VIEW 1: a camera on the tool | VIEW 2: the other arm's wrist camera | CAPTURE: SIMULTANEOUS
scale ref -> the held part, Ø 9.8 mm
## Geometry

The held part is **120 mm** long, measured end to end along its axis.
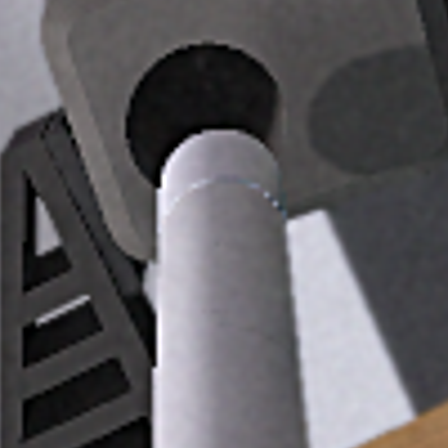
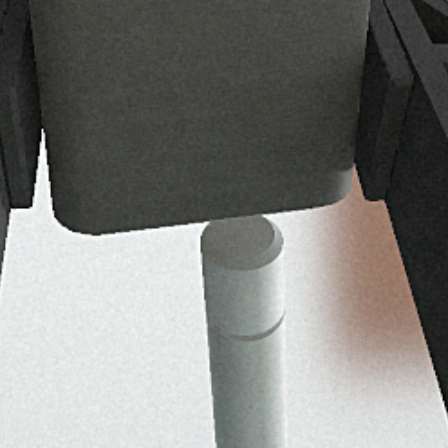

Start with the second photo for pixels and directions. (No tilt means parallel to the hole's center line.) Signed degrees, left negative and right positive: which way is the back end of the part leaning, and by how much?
+3°

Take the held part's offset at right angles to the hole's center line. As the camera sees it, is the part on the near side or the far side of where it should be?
the near side
